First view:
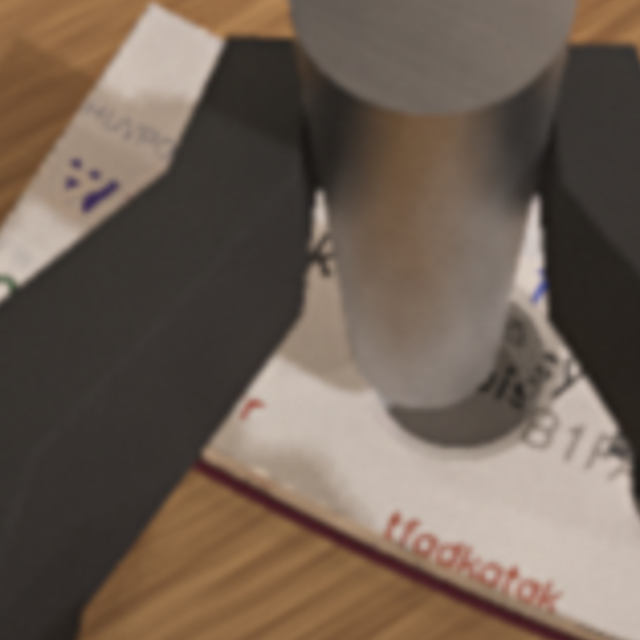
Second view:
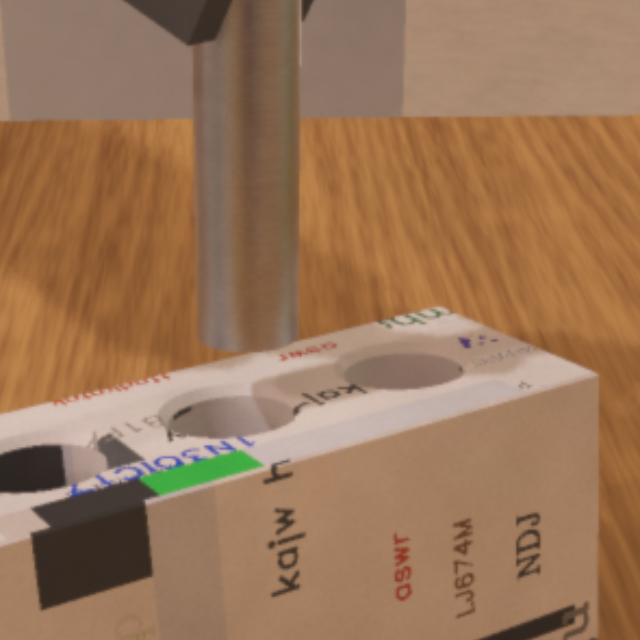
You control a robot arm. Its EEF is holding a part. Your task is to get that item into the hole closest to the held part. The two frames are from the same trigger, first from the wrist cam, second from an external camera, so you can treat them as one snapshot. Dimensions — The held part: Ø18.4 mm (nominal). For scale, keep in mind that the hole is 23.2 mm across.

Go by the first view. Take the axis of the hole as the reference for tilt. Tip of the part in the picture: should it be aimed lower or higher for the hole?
higher
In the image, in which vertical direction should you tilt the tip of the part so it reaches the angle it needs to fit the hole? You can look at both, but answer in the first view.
Up
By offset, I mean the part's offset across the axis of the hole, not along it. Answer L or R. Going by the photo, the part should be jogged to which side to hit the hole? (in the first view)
R
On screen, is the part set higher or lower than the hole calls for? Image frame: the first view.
higher
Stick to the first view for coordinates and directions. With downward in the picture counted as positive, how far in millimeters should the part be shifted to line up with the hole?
+1.1 mm
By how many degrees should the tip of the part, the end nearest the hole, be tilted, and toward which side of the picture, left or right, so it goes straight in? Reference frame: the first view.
2° to the left
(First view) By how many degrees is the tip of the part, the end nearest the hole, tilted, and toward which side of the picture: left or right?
2° to the right
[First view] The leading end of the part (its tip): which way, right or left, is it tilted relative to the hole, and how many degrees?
Right, 2°
